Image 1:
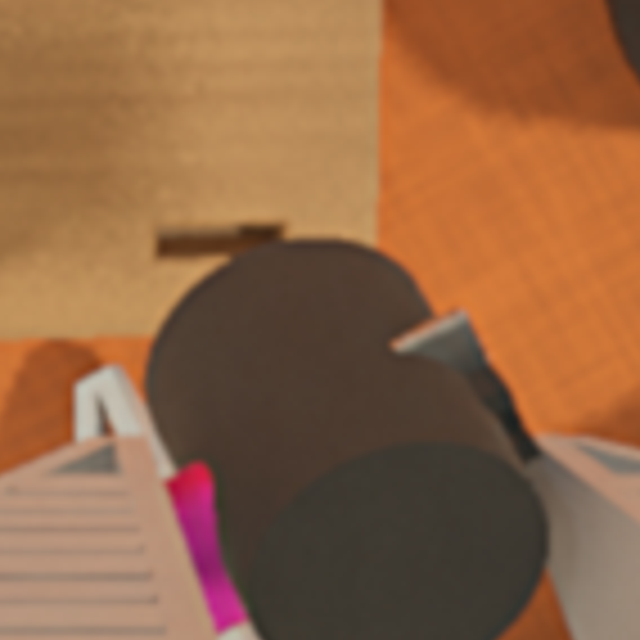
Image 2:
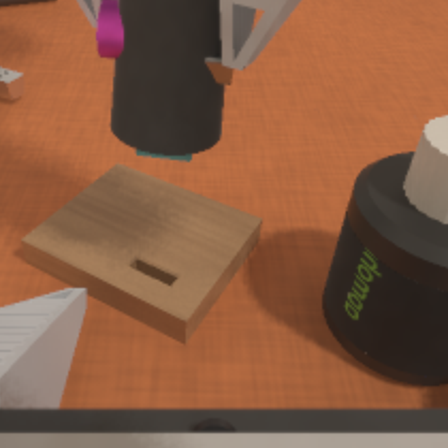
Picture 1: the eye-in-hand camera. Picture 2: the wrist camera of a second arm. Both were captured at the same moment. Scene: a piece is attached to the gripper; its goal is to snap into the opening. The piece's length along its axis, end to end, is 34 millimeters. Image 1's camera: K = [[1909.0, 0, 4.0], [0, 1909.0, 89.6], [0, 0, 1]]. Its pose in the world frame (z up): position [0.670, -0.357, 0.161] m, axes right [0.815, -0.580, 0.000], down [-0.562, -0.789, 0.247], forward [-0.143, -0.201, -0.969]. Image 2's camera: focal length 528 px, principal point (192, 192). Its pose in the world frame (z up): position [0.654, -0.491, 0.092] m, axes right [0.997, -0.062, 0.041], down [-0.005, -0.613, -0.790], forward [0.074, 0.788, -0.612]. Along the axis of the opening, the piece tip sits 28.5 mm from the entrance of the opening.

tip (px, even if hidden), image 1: (271, 329)

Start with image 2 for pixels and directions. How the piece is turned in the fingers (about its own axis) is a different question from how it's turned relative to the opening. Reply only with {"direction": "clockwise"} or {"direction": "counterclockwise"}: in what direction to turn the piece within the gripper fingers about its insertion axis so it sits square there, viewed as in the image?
{"direction": "clockwise"}
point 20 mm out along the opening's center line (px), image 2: (152, 198)
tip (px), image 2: (164, 154)
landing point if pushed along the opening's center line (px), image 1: (225, 204)
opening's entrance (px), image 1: (220, 242)
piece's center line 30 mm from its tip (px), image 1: (377, 530)

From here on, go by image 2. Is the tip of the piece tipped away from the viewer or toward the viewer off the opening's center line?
away

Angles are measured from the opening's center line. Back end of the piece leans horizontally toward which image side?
Right

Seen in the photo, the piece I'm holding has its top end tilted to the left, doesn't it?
No
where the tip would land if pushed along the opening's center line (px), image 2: (163, 261)
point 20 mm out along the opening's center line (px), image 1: (249, 329)

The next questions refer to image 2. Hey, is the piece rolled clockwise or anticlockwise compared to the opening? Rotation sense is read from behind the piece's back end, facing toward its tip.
anticlockwise

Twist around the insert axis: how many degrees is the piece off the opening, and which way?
26°, counterclockwise
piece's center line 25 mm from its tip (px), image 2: (173, 27)
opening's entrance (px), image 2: (153, 270)
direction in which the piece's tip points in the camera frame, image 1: [-0.06, -0.25, 0.97]

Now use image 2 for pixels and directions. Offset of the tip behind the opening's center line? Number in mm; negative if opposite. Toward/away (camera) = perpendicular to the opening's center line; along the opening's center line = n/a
2.6
